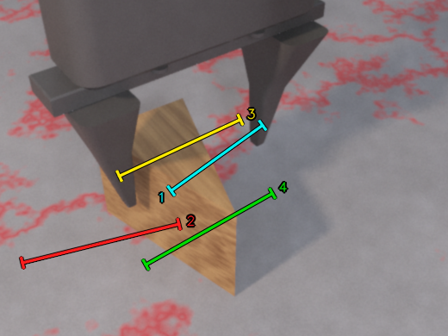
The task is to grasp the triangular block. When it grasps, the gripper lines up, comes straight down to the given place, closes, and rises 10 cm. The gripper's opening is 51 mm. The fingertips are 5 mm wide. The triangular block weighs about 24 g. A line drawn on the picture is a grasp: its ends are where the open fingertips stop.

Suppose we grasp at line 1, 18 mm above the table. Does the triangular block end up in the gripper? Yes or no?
No
